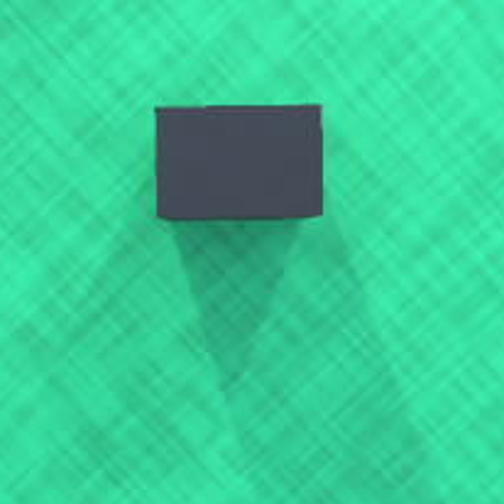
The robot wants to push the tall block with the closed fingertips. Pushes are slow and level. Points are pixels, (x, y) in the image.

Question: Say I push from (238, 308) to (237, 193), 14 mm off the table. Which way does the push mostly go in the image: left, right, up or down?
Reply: up

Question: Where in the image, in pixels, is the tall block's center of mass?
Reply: (237, 169)

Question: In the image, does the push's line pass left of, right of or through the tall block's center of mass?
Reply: Through it

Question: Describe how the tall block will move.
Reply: It slides along with almost no turn.
